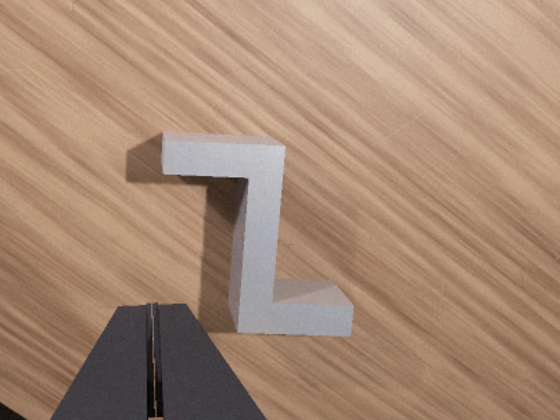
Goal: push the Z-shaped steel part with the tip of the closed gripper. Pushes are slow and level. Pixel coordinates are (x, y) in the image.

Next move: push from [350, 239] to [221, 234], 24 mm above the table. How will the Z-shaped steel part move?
It slides along with almost no turn.
